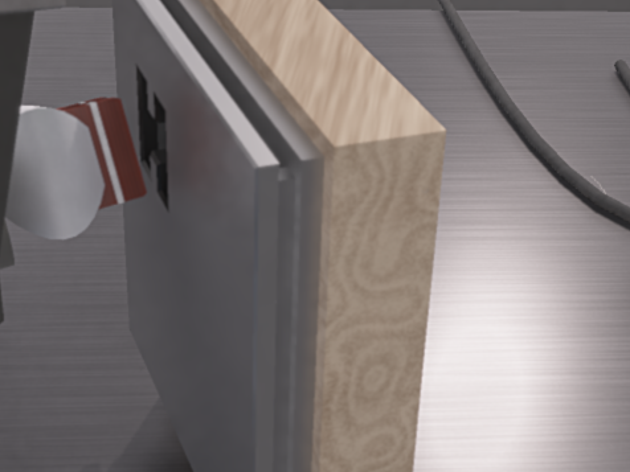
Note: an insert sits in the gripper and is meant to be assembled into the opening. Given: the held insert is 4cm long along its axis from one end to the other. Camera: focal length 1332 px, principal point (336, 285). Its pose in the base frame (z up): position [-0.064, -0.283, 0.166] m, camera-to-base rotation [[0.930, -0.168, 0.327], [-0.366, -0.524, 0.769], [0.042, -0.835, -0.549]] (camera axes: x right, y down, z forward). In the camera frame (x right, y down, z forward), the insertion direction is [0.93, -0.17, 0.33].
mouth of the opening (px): (152, 137)
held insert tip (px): (126, 144)
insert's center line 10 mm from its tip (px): (63, 161)
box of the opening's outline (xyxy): [137, 72, 167, 203]
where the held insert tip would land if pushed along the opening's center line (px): (152, 140)
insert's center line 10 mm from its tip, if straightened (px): (62, 152)
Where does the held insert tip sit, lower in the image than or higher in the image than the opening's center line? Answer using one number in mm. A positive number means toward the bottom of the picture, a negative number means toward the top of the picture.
0.5
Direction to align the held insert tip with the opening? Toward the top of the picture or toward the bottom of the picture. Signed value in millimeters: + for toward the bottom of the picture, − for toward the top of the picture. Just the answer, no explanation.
-0.5
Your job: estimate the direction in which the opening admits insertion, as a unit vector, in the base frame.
[1.00, 0.00, 0.00]
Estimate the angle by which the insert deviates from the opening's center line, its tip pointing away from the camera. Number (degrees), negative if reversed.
-3
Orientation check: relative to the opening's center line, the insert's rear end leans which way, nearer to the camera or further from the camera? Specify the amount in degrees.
3 degrees further
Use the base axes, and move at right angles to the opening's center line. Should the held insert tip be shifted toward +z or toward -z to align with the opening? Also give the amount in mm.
0.5 mm +z
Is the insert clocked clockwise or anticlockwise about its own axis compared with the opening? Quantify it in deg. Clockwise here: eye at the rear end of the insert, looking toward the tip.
25 degrees anticlockwise
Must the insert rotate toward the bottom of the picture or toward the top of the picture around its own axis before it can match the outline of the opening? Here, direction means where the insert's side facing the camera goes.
down
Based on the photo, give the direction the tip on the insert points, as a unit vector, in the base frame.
[0.99, 0.02, 0.14]
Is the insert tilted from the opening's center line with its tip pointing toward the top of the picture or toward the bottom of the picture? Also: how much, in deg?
7 degrees up
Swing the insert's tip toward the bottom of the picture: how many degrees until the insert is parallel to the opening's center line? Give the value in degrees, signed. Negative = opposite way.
7
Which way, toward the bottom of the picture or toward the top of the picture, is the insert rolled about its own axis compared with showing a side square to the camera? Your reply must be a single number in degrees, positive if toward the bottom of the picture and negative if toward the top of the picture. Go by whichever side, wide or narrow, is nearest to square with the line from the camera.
4
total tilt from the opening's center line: 8 degrees
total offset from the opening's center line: 0.5 mm
